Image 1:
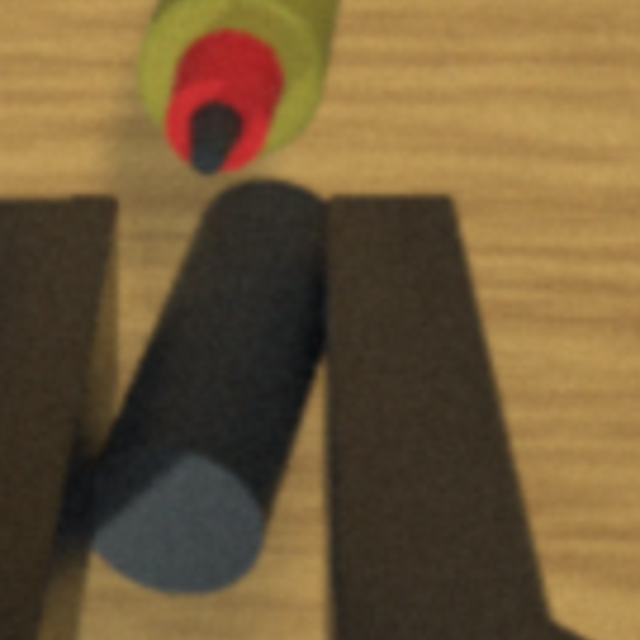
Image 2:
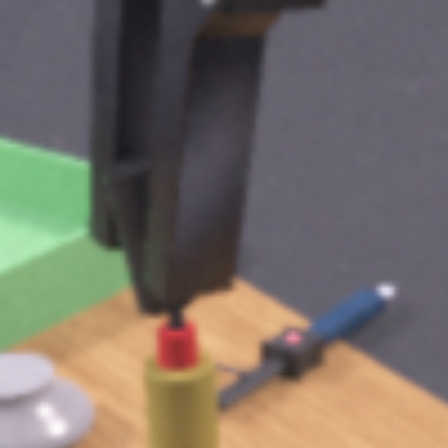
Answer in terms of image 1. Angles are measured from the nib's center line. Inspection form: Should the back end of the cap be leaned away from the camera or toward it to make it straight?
The back end should be leaned 7.8° toward the camera.
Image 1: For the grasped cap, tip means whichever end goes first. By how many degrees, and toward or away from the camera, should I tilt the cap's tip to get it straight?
7.8 degrees, away from the camera.
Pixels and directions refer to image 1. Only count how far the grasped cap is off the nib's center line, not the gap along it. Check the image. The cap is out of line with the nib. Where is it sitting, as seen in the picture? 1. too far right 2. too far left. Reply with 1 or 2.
1
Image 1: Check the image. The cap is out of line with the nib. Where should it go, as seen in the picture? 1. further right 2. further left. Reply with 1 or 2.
2
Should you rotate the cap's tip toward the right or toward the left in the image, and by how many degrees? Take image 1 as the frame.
Toward the left, 5.2°
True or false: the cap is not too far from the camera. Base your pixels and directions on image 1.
False
